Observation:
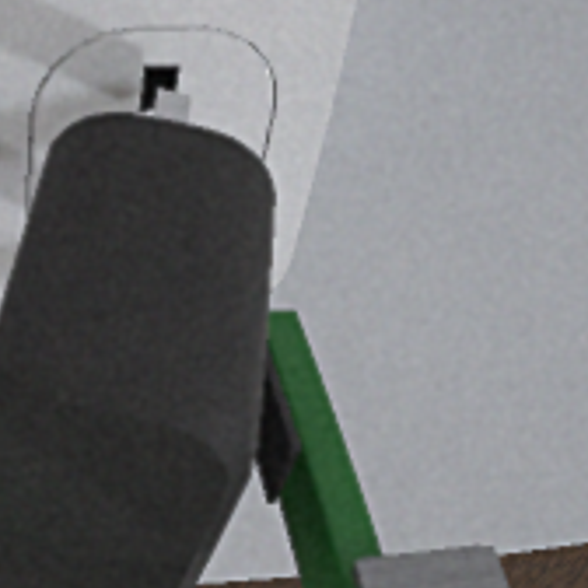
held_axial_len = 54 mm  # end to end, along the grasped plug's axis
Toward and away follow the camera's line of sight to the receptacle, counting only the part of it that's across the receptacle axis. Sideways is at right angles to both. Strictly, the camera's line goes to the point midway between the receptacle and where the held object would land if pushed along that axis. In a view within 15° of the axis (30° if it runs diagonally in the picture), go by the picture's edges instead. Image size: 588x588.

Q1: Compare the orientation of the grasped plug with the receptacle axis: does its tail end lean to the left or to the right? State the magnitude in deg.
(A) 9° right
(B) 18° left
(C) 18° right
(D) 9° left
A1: B

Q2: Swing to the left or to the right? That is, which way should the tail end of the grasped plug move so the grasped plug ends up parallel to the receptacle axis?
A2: Right

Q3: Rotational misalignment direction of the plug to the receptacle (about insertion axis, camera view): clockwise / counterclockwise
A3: clockwise

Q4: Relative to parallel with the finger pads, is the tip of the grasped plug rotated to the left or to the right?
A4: Right

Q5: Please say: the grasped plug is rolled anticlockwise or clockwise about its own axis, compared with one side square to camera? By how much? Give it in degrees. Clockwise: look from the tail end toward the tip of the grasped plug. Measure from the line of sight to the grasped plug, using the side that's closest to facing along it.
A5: 2° clockwise

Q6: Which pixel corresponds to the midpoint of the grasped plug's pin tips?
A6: (156, 179)

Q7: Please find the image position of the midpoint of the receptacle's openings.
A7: (150, 158)

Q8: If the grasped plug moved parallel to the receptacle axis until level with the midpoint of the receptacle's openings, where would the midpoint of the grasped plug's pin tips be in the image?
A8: (151, 165)

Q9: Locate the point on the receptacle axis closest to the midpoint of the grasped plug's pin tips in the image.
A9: (154, 172)
